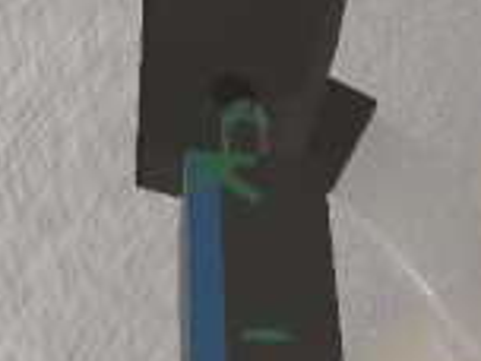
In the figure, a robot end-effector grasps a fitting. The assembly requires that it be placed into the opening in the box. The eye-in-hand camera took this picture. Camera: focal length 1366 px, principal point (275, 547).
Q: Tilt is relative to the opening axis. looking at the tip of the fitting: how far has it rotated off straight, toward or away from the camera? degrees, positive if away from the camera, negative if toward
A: +7.6°
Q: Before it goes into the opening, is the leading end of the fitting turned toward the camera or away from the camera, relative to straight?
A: away
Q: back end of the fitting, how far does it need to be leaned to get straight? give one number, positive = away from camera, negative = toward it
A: +7.6°
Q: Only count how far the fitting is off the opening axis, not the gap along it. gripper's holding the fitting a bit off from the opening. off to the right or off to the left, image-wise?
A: to the right
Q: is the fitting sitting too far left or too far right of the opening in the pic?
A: too far right
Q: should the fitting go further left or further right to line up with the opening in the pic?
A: further left
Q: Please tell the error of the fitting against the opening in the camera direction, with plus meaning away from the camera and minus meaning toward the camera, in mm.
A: -2.6 mm
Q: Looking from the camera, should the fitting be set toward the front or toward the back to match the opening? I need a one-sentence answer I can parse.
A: It should be set toward the back.
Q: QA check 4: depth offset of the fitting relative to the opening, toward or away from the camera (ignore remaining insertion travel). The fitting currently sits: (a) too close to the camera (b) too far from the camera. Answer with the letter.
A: a
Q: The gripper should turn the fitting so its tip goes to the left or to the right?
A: So the tip goes to the right.
